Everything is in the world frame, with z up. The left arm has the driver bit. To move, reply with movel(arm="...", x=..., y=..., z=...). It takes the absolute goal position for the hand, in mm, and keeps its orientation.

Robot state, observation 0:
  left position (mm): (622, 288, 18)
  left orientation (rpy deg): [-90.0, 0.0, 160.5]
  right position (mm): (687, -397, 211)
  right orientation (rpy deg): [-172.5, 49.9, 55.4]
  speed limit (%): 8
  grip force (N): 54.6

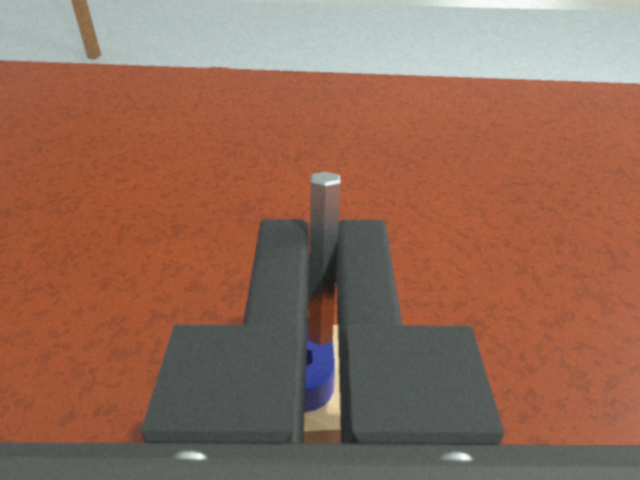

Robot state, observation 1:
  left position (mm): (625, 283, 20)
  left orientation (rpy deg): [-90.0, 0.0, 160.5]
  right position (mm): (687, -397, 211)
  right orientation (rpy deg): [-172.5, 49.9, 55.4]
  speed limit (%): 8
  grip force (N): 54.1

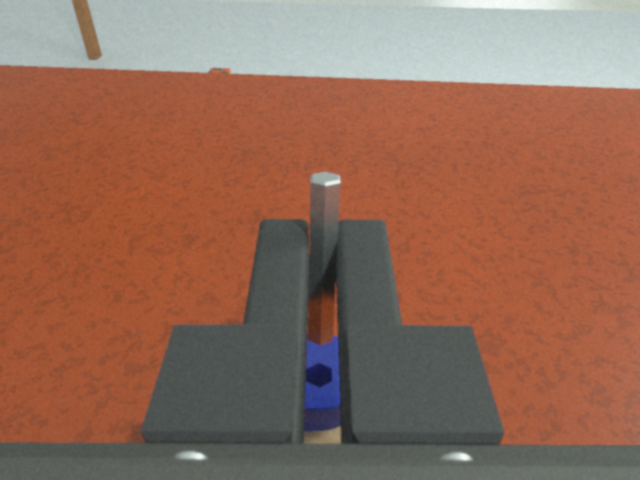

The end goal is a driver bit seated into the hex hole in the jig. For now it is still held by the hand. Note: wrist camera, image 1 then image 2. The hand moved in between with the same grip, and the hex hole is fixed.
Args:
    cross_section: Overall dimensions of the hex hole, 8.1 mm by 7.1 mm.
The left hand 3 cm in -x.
movel(arm="left", x=595, y=283, z=20)
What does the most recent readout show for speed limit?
8%
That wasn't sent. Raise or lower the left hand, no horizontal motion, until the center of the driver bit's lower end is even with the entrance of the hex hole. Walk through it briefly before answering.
Now at (625, 283, 20)
Move by (0, 0, -12)
x: 625 + 0 = 625
y: 283 + 0 = 283
z: 20 - 12 = 8
=> movel(arm="left", x=625, y=283, z=8)
